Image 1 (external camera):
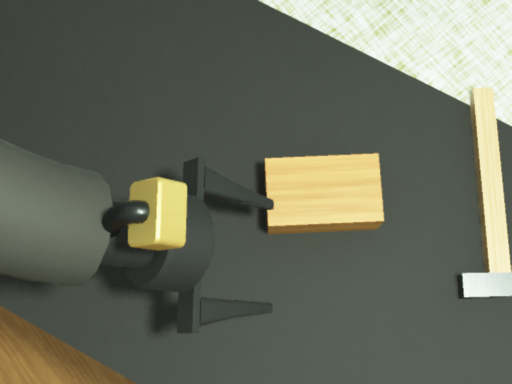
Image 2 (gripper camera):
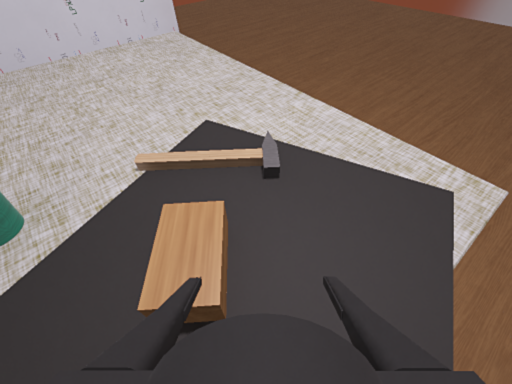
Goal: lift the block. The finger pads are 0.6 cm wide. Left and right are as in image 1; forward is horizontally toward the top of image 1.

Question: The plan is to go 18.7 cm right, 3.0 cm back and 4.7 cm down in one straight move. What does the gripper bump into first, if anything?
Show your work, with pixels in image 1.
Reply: Path of the gripper's tip: (271, 255) to (491, 299)
Height above the table: 8.0 cm to 3.2 cm
Nothing is in the way.
Answer: Nothing
